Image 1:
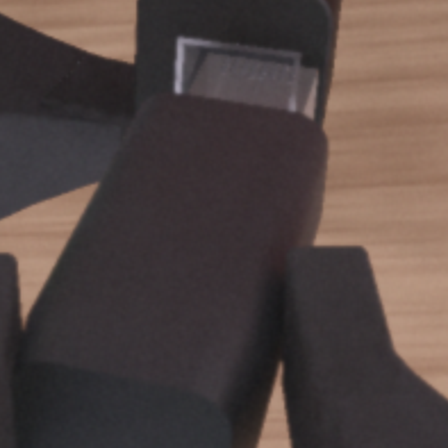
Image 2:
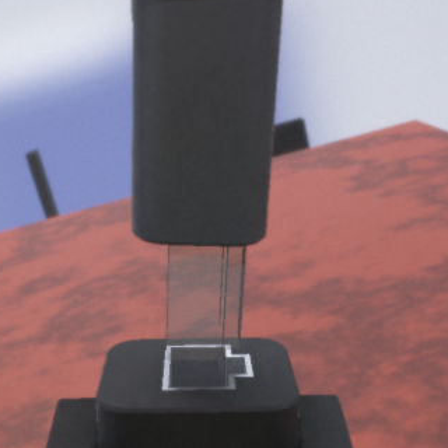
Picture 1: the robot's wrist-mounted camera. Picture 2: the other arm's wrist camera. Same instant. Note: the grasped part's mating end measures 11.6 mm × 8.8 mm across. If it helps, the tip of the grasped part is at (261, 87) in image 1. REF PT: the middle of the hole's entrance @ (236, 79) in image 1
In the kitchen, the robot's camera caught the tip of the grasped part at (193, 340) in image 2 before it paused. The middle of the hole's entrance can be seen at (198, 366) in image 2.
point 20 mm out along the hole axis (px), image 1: (204, 173)
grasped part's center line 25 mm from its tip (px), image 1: (206, 223)
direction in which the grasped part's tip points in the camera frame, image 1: [0.27, -0.50, 0.82]
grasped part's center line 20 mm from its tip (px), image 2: (199, 179)
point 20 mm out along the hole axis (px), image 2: (195, 201)
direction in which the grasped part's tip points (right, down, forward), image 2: [-0.03, 0.92, 0.39]
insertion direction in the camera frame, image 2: [0.02, 0.94, 0.34]
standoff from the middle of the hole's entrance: 0.21 cm
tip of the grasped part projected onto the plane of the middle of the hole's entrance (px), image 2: (193, 356)
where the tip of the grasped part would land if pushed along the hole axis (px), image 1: (264, 78)
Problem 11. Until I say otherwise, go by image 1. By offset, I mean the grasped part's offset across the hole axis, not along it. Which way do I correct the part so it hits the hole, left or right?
left
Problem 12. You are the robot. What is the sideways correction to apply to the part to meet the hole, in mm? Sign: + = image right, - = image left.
-2.8 mm
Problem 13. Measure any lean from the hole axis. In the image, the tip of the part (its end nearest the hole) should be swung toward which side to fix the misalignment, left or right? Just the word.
left
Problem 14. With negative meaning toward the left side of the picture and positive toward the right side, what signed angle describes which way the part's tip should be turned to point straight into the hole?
-3°
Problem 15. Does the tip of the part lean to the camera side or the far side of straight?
It leans to the camera side, by 3°.
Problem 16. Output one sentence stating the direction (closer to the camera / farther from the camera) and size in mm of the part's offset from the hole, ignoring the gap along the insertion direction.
The part is 1.1 mm closer to the camera.
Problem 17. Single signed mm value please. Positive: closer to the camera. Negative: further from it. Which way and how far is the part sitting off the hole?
1.1
